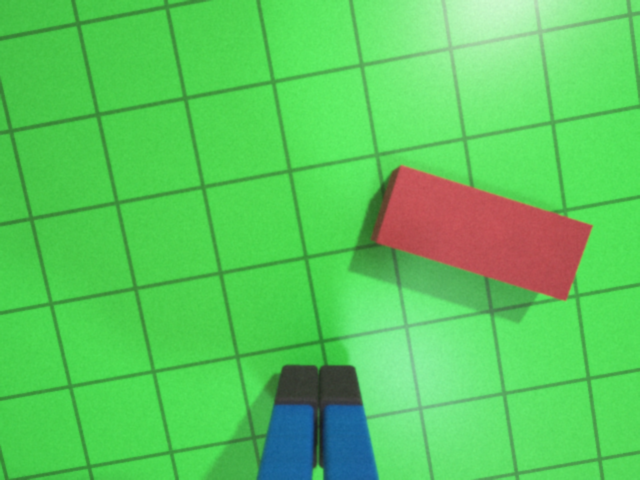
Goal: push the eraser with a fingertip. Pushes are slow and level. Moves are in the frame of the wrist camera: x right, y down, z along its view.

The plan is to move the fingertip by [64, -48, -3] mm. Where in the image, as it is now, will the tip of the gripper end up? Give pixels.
[557, 220]

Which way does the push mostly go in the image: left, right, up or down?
right

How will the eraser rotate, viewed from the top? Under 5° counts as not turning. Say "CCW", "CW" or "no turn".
CCW

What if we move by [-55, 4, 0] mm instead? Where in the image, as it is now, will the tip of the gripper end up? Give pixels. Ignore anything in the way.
[118, 408]

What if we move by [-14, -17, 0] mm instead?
[267, 332]

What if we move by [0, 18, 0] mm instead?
[318, 458]

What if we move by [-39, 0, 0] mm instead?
[175, 394]
